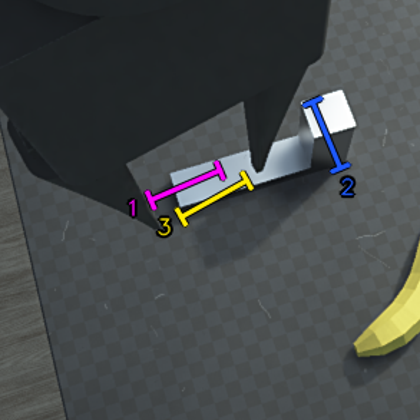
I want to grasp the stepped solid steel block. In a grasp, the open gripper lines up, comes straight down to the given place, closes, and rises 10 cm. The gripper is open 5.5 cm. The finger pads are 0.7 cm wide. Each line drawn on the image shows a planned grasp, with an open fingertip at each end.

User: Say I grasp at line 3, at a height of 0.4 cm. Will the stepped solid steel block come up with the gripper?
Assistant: No.
